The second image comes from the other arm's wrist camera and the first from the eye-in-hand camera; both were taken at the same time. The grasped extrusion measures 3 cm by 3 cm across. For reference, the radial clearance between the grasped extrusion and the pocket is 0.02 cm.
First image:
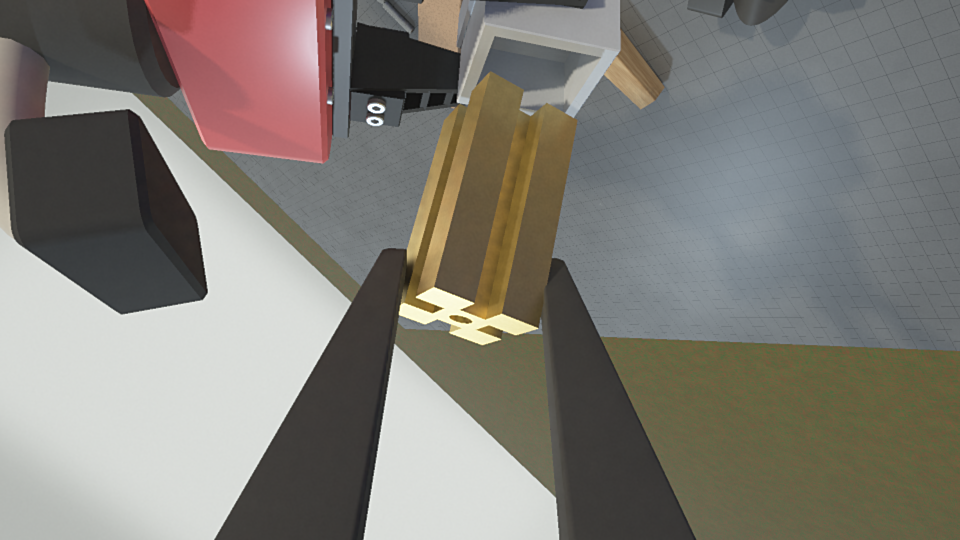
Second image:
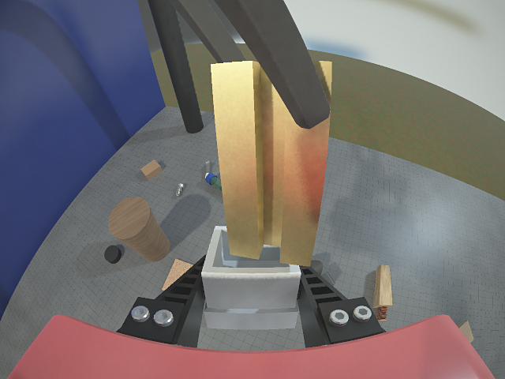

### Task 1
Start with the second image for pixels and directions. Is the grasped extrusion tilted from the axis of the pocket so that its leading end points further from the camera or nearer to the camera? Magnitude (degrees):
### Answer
Further, 10 deg

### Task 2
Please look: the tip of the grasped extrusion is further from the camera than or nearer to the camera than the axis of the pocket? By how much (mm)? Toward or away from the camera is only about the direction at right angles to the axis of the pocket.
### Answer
Nearer, 3.4 mm

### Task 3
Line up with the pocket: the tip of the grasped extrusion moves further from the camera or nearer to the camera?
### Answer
Further

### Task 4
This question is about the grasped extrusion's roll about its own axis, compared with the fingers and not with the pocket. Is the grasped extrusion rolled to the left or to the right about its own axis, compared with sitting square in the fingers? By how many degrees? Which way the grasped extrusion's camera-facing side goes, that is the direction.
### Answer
Left, 26 deg

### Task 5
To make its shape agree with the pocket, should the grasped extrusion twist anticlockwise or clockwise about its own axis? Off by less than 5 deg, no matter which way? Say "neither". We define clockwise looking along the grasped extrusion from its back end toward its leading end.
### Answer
Anticlockwise

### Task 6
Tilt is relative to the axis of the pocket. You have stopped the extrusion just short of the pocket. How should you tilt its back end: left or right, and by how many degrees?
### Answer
Right, 2°

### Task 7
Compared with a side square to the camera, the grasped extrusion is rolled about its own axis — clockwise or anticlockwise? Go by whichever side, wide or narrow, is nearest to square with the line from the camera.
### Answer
Clockwise

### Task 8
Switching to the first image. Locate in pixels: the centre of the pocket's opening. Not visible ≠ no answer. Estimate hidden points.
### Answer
(532, 79)

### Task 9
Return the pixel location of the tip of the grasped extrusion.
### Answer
(508, 120)

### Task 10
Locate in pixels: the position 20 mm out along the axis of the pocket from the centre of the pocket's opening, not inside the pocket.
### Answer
(530, 139)

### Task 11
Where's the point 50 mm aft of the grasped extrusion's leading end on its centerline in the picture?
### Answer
(472, 268)

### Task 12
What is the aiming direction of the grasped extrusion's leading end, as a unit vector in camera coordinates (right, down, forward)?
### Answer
[0.21, -0.90, 0.37]

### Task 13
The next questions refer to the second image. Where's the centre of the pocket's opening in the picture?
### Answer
(251, 246)

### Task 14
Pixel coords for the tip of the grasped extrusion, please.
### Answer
(276, 235)

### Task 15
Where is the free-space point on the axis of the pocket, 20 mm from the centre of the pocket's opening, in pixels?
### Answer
(251, 205)

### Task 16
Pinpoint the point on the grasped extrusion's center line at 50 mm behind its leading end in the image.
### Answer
(278, 110)

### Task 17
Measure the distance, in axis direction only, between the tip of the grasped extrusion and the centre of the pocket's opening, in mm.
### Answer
8.2 mm

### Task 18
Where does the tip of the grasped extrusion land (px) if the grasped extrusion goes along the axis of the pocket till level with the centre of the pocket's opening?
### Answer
(275, 251)

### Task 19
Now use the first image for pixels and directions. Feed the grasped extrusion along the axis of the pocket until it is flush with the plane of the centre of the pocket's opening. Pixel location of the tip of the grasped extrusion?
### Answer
(509, 96)
